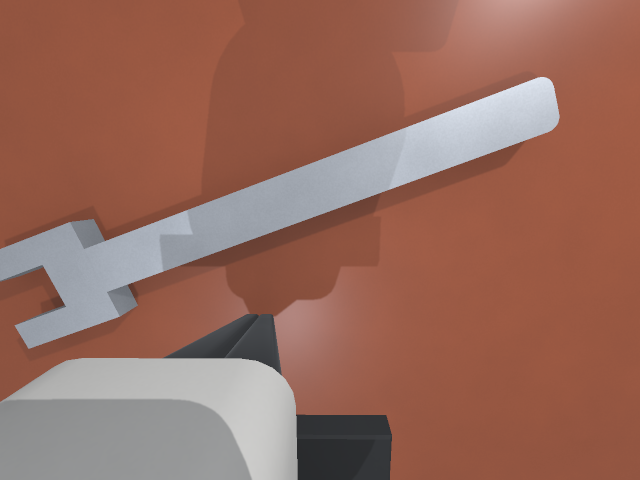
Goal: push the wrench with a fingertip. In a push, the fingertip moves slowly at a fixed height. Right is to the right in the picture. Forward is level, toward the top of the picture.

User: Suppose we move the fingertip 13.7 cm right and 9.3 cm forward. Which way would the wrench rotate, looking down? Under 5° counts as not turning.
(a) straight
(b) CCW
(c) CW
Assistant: a
